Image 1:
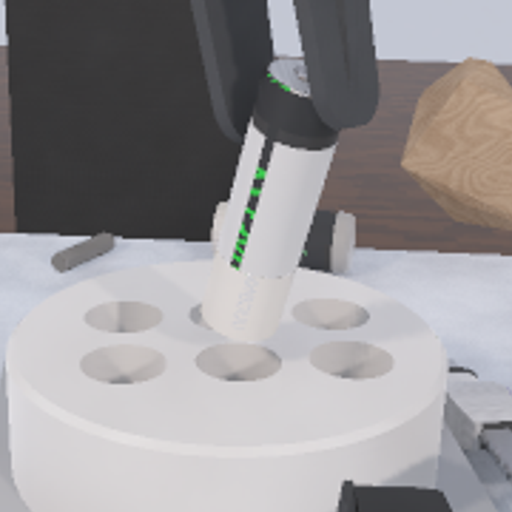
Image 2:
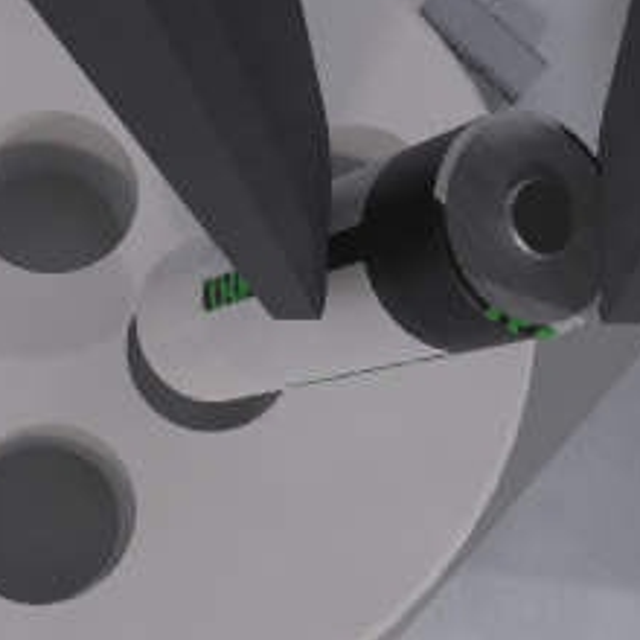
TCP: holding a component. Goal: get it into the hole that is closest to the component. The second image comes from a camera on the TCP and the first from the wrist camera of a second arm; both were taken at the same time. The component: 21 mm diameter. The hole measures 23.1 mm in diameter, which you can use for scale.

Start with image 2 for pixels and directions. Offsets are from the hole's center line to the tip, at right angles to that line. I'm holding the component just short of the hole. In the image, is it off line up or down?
up

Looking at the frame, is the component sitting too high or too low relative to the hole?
Too high

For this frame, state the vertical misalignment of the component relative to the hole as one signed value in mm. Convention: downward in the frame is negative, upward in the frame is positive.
+1.5 mm

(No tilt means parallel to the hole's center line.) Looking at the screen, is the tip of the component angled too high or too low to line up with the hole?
Too high

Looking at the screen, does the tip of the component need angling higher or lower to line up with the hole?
Lower

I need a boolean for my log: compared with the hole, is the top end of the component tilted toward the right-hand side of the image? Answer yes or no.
yes

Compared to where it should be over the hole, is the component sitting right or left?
left

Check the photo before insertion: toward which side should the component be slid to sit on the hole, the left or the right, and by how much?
The right, 1.6 mm
